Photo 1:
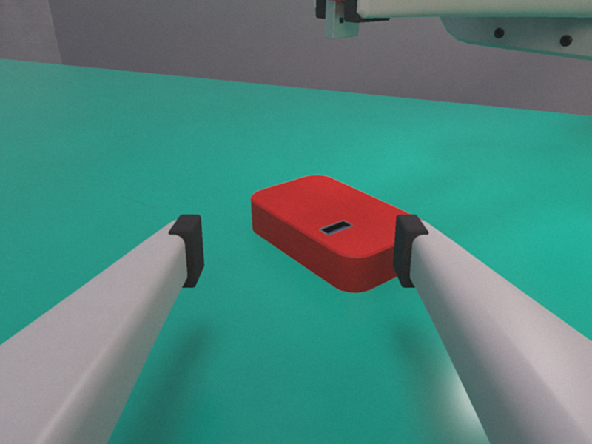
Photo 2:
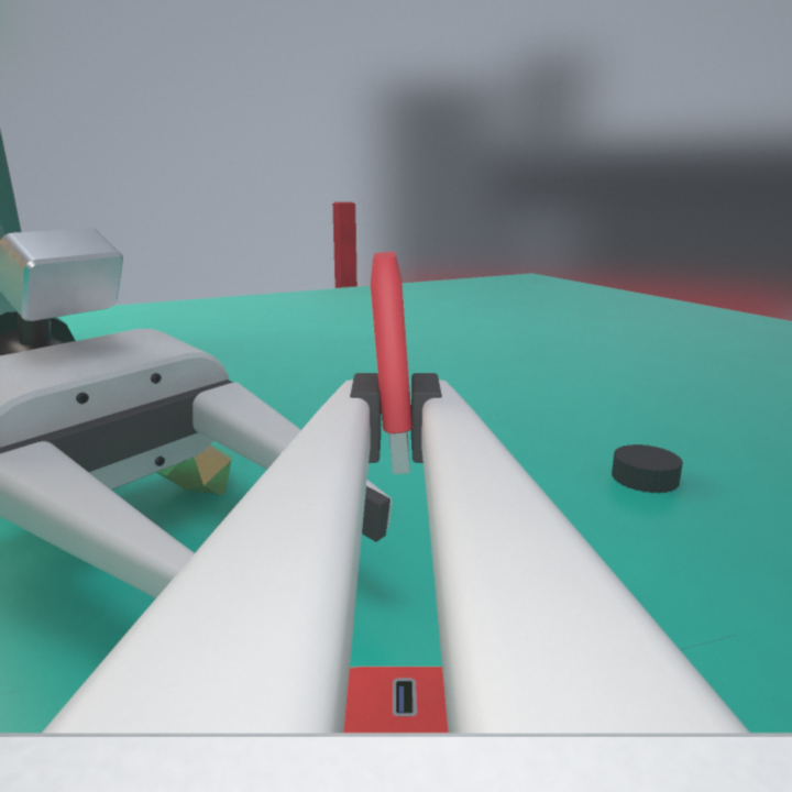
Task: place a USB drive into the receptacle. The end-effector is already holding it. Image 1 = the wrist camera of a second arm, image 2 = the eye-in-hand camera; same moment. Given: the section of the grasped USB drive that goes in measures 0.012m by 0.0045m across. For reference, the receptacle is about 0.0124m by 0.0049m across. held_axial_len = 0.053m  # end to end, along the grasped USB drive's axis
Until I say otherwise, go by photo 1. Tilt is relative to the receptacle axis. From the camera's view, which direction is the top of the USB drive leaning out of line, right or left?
Right
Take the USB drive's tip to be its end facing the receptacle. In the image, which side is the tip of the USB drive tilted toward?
Left
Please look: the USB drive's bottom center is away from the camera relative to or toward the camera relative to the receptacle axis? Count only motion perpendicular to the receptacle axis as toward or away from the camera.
Toward
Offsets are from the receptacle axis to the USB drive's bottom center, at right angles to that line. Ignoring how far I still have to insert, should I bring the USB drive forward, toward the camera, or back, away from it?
I should bring it back.
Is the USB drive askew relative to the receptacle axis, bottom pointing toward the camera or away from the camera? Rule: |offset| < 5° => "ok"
ok
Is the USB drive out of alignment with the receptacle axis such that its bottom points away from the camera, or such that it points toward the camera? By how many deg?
Away, 3°
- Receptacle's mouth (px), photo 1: [336, 227]
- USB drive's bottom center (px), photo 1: [341, 36]
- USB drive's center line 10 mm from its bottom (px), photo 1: [344, 4]
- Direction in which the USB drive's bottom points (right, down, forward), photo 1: [-0.04, 0.85, 0.53]
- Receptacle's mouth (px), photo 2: [404, 696]
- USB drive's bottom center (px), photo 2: [401, 464]
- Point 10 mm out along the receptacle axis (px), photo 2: [404, 669]
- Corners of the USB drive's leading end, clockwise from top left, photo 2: [392, 455], [409, 454], [410, 473], [392, 474]
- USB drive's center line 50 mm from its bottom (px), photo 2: [385, 268]
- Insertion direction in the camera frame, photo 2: [0.00, 0.95, 0.32]
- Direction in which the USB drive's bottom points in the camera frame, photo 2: [0.08, 0.95, 0.32]
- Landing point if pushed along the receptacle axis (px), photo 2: [400, 693]
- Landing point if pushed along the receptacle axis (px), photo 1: [336, 229]
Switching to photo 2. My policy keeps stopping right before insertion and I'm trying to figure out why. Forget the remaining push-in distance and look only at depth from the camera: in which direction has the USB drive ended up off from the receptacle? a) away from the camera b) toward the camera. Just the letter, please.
a
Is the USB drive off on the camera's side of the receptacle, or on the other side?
the other side
